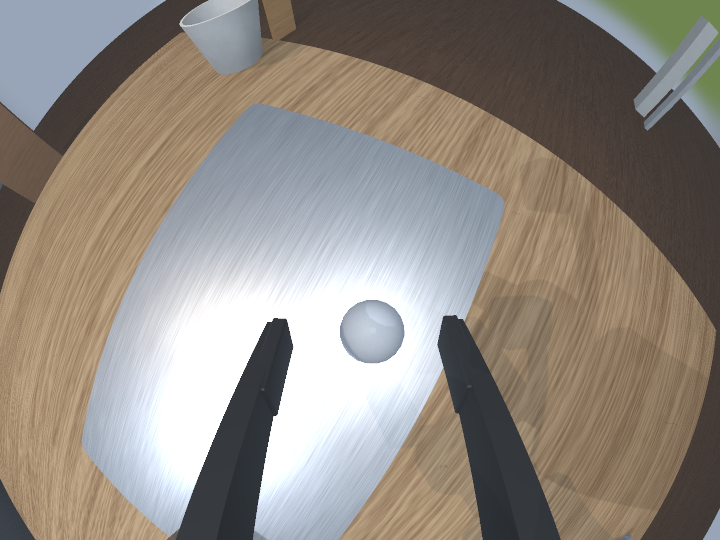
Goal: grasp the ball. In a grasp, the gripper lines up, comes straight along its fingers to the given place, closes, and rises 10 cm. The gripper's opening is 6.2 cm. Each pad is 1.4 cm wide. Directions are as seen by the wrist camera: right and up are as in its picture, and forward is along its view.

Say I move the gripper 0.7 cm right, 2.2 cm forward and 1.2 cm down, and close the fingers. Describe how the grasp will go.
It slips out as the fingers close.

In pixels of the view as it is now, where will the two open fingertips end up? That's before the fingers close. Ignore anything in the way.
(315, 347) and (439, 344)

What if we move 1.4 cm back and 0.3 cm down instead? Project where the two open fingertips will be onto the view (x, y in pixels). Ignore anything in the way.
(281, 348) and (449, 345)

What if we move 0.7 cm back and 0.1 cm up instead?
(286, 333) and (445, 331)

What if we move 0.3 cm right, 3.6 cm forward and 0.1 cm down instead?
(312, 320) and (426, 318)
